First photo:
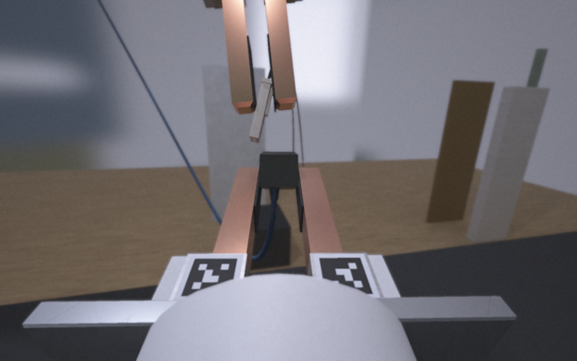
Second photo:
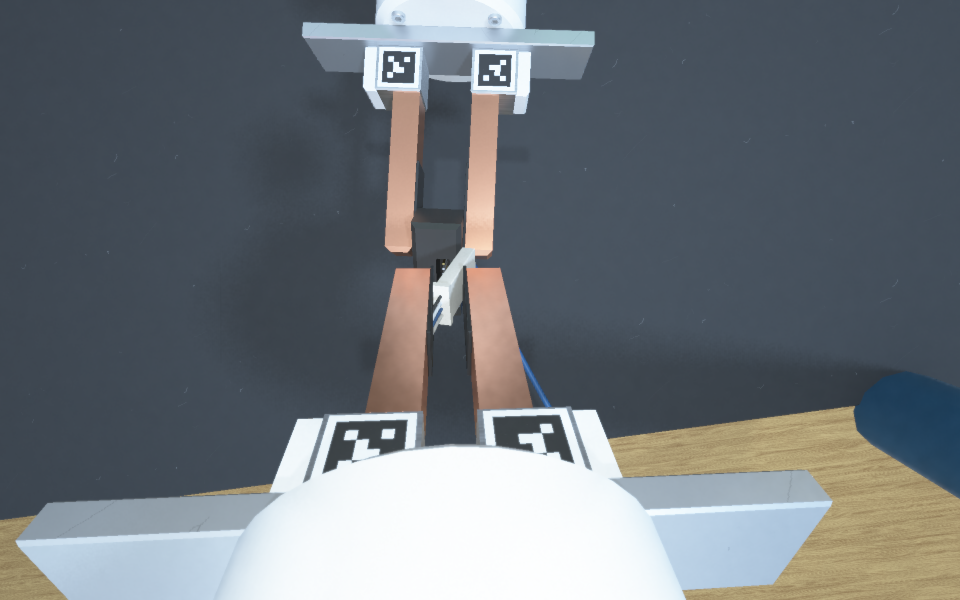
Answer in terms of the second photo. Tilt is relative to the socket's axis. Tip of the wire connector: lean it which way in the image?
Left
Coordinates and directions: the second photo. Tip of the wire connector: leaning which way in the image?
Right
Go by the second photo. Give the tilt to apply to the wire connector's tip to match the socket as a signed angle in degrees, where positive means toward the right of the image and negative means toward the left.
-12°
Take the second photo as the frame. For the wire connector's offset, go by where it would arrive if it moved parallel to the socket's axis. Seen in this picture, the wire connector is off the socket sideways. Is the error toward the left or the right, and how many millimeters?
Toward the right, 8.1 mm
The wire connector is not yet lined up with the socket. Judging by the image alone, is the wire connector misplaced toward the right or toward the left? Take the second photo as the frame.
Toward the right
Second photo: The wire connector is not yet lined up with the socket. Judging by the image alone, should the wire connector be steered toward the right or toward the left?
Toward the left
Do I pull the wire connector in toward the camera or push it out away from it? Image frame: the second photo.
Push it out away from the camera, 9.7 mm.
